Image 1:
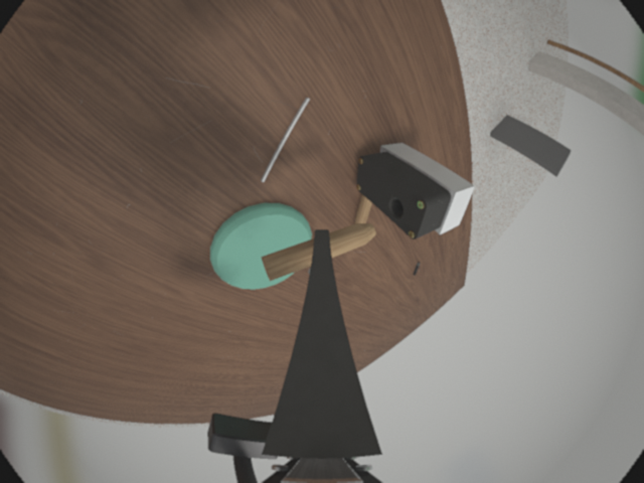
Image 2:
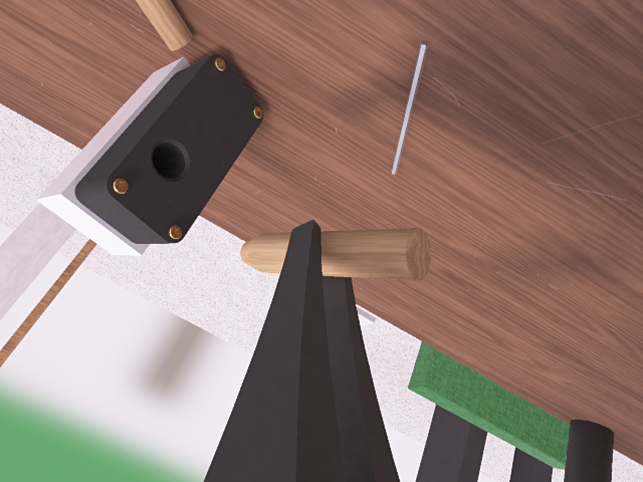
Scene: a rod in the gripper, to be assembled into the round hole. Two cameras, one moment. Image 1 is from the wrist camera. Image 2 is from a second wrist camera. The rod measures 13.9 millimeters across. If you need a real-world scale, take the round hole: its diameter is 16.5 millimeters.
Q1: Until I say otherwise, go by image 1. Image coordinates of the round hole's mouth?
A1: (396, 208)

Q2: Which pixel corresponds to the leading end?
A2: (371, 230)

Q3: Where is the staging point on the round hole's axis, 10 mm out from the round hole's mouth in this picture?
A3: (387, 211)

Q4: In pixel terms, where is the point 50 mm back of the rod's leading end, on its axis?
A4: (296, 257)

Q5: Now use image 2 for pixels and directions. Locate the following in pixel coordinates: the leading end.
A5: (249, 252)

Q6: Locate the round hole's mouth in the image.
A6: (171, 160)

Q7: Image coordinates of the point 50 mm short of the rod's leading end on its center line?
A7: (362, 253)

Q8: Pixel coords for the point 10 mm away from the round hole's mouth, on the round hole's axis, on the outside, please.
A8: (183, 157)

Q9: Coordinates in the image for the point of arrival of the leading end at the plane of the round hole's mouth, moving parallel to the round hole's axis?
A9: (167, 252)

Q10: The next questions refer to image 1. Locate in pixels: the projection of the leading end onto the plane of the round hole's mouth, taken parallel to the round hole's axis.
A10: (430, 207)

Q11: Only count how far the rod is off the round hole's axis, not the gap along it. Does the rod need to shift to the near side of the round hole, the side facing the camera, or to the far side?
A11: far

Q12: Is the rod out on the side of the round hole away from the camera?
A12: No

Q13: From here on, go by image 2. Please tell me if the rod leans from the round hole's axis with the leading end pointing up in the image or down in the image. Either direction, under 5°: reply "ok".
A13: ok

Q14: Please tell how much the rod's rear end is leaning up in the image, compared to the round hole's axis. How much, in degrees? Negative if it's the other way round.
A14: 0
